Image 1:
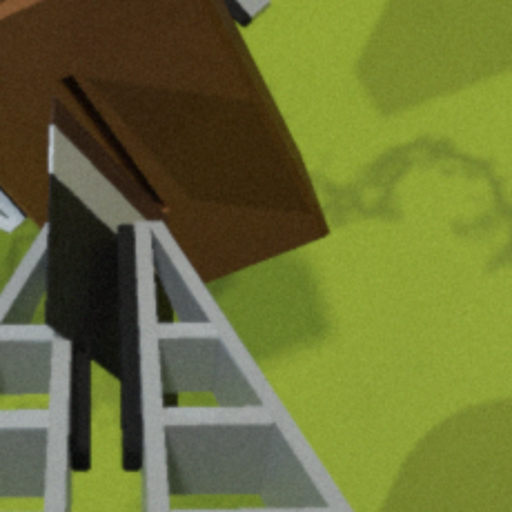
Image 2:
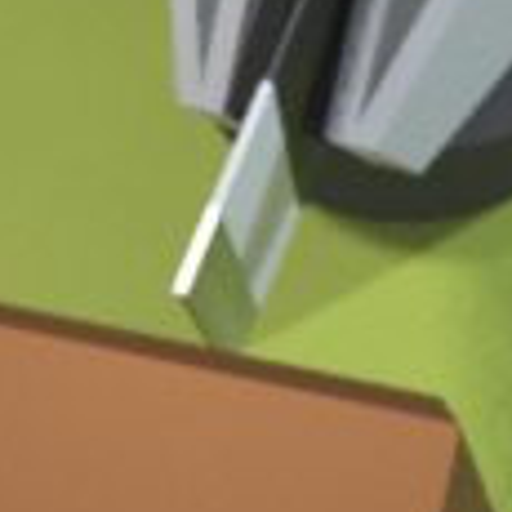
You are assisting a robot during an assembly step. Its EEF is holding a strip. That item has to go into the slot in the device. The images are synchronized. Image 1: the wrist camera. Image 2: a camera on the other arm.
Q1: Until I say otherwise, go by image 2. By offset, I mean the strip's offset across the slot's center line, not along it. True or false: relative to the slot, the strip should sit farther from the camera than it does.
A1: True
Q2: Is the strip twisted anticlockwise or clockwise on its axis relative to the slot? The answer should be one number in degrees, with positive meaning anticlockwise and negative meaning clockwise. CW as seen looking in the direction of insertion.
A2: 5
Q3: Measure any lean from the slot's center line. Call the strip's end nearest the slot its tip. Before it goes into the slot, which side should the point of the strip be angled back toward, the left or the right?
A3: It should be angled back toward the right.
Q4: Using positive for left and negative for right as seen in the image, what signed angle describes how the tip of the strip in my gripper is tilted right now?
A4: 9°
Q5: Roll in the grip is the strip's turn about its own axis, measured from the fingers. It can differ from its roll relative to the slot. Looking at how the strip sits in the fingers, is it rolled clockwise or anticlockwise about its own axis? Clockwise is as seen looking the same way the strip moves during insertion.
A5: anticlockwise
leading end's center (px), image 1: [114, 162]
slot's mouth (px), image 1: [118, 150]
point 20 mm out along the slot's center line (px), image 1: [148, 290]
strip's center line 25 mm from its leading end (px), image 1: [117, 363]
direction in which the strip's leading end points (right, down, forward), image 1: [-0.02, -0.78, 0.63]
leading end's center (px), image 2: [207, 338]
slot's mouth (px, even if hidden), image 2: [195, 405]
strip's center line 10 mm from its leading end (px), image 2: [283, 156]
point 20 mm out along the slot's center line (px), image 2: [285, 31]
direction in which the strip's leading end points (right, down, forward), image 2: [-0.38, 0.92, -0.07]
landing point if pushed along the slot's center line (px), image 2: [192, 401]
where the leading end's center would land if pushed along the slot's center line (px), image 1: [110, 141]
